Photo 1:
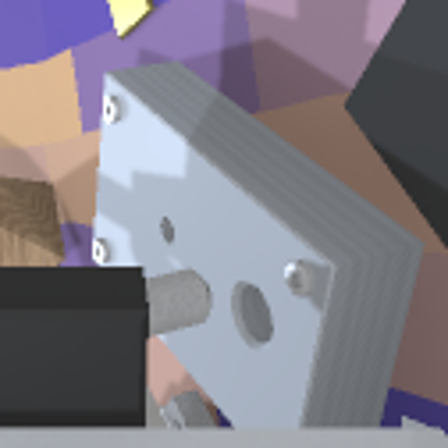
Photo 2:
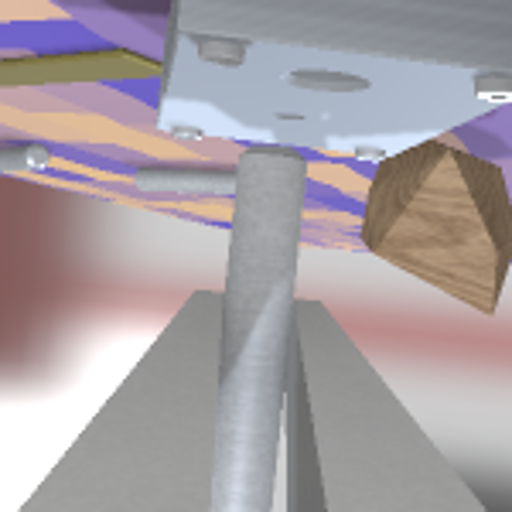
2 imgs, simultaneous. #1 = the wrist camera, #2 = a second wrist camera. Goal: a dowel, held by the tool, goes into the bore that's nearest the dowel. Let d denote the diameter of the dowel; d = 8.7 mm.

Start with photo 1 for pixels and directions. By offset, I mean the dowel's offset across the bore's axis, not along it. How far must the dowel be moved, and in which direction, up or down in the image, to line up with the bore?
5 mm down
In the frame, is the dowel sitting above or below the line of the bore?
Above
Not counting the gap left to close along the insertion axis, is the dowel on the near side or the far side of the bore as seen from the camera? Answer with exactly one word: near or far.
near
